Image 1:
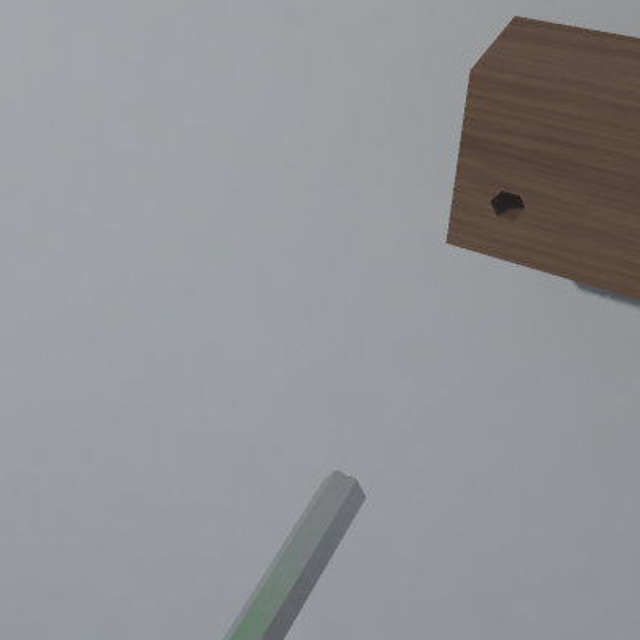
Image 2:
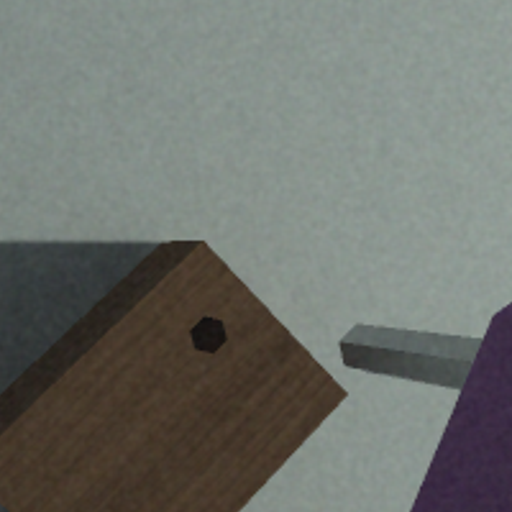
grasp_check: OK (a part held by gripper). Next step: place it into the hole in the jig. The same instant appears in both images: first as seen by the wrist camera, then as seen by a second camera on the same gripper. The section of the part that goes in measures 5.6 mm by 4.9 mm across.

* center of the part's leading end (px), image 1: (346, 486)
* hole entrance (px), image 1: (508, 206)
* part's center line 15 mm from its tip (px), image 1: (292, 573)
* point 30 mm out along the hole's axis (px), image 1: (447, 304)
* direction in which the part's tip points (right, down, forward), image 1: [0.55, -0.47, 0.69]
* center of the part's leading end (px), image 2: (360, 347)
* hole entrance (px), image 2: (208, 334)
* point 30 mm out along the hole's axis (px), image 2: (272, 346)
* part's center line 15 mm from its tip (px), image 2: (415, 356)
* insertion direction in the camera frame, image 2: [-0.51, 0.01, 0.86]
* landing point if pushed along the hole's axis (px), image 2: (194, 321)
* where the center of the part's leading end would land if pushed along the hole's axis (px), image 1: (506, 221)
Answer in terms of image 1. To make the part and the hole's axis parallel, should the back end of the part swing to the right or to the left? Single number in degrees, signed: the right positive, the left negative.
0
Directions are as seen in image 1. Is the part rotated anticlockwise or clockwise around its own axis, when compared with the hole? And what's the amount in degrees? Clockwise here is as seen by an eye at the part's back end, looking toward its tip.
0°
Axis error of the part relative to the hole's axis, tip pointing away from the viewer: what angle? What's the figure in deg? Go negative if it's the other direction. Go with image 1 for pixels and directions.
0
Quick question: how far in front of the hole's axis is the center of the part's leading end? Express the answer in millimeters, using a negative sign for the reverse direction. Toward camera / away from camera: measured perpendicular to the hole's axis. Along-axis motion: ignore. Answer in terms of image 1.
-2.8
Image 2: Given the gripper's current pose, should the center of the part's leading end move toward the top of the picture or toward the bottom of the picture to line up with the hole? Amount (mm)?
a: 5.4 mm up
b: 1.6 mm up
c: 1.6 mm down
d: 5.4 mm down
c
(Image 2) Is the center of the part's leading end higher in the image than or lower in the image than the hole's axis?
higher
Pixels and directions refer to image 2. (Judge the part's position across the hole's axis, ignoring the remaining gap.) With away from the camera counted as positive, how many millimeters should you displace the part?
2.6 mm
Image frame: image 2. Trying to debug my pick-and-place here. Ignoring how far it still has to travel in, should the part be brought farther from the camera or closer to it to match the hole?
Farther
